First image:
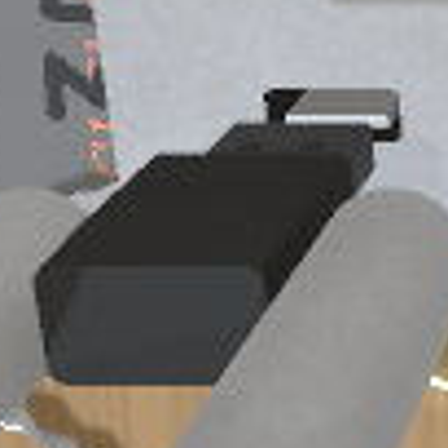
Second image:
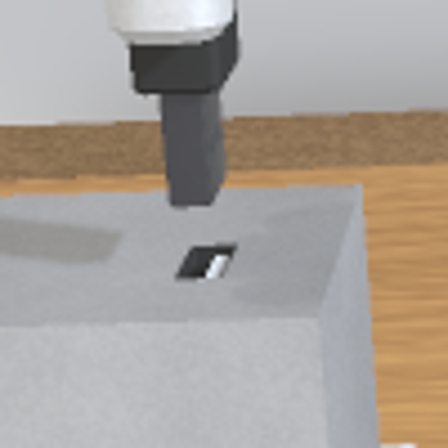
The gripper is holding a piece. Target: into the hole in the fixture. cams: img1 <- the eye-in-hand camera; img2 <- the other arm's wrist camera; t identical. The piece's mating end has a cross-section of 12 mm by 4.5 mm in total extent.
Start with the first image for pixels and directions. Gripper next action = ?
It's lined up and straight, so slide it straight in.
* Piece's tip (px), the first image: (305, 145)
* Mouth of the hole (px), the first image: (333, 115)
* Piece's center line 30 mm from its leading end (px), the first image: (163, 316)
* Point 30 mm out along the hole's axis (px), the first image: (209, 265)
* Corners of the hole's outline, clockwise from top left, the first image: (263, 89), (398, 89), (402, 140), (269, 140)
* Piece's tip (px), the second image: (198, 192)
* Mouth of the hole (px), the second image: (206, 261)
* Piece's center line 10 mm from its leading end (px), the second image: (190, 97)
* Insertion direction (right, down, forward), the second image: [0.04, 0.91, 0.41]
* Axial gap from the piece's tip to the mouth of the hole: 7.5 mm
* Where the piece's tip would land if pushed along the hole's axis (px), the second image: (205, 262)
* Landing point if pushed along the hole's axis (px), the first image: (331, 114)
